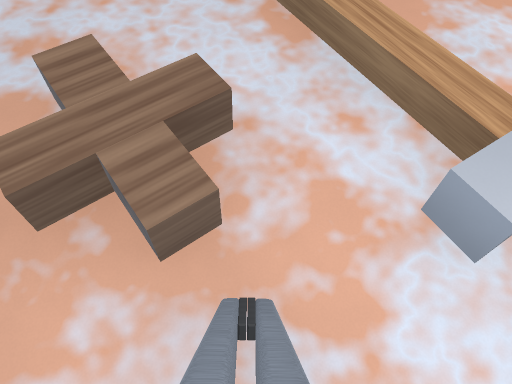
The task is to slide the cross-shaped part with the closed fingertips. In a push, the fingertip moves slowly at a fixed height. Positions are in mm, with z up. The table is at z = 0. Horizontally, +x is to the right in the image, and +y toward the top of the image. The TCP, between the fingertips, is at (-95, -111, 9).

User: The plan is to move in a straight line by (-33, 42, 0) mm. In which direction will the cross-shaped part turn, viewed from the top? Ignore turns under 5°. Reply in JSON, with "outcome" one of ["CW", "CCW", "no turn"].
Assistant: {"outcome": "no turn"}

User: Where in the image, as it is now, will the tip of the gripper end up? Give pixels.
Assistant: (162, 194)

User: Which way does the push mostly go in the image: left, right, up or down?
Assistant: up

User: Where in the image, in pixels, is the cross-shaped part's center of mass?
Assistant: (122, 136)

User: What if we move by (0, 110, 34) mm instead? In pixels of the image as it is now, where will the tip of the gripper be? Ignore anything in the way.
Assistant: (251, 8)
